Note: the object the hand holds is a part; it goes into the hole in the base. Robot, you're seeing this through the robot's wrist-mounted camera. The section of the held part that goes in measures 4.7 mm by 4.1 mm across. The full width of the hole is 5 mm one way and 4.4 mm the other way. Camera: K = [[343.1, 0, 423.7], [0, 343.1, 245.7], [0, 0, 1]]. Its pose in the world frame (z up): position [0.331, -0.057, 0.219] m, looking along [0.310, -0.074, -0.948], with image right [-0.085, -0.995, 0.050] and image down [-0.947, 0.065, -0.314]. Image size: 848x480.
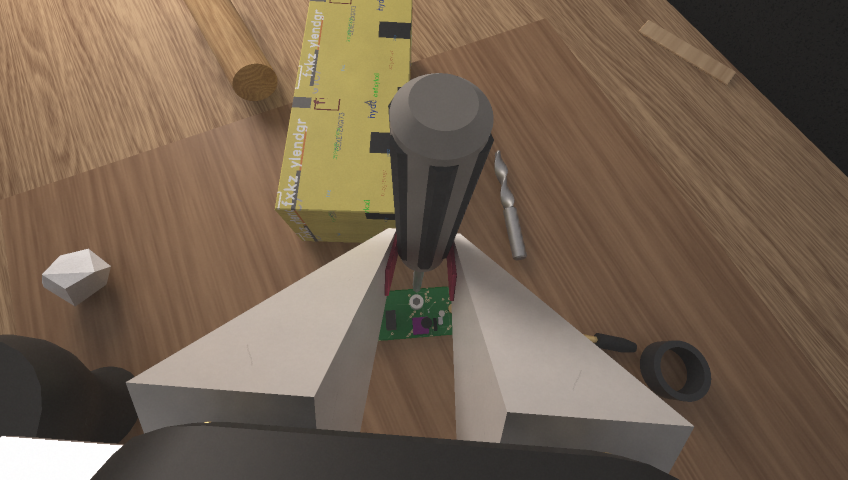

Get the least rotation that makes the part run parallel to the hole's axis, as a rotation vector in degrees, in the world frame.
[0, 0, 0]
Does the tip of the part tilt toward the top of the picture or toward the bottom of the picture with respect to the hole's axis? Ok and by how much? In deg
0.0°
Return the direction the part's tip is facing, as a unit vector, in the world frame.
[0.00, 0.00, -1.00]
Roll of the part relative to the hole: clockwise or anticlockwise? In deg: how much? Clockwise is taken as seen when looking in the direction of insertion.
Unclear from this view: probably between 29.0° clockwise and 2.0° anticlockwise. I'd look again from closer, or from another side.
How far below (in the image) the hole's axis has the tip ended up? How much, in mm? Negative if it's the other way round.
-3.8
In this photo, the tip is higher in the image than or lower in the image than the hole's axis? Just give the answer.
Higher
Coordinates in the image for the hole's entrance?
(416,301)
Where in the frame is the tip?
(416,288)
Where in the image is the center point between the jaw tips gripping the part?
(423,240)
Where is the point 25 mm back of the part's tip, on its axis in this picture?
(418,278)
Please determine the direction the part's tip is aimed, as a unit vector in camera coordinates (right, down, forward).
[-0.05, 0.31, 0.95]
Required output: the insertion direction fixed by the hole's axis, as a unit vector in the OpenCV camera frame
[-0.05, 0.31, 0.95]
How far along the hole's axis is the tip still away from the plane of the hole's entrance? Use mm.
Unclear from nearly end-on: probably 8 to 30 mm. A look from the side would settle it.
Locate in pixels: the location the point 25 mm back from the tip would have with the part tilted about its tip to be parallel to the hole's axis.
(418,278)
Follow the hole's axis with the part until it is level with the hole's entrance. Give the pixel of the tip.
(415,295)
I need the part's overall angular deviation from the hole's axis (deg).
0.0
